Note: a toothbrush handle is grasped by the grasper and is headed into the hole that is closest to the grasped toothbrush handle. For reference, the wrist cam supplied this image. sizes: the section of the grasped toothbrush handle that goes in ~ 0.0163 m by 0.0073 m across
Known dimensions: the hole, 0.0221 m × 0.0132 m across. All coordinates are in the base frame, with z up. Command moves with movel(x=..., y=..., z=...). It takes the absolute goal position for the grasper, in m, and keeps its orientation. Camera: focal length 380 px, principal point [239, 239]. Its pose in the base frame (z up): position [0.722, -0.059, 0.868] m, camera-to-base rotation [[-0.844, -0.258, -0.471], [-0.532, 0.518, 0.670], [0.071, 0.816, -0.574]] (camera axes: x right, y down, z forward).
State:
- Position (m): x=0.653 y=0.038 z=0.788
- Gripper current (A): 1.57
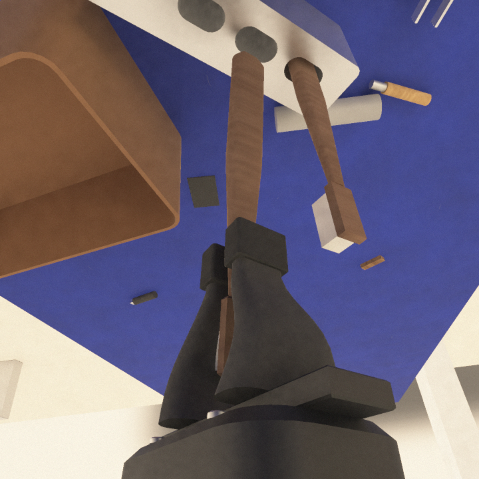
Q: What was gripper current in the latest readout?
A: 1.57 A

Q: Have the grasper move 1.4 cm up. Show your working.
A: Now at x=0.653 y=0.038 z=0.788
Move by x=0.000 y=0.000 z=0.014
x: 0.653 + 0.000 = 0.653
y: 0.038 + 0.000 = 0.038
z: 0.788 + 0.014 = 0.802
Final answer: movel(x=0.653, y=0.038, z=0.802)

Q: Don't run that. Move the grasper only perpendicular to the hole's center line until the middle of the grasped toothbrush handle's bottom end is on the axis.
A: movel(x=0.649, y=0.035, z=0.788)
